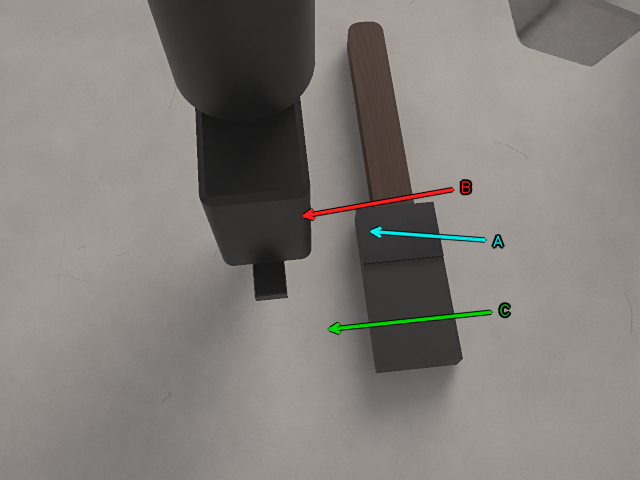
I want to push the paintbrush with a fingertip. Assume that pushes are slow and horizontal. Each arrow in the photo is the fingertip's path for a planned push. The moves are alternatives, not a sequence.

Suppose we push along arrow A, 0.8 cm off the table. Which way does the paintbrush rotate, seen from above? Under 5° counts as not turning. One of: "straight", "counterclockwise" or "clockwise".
clockwise

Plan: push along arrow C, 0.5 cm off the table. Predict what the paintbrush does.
It slides, and turns clockwise by about 30° (seen from above).
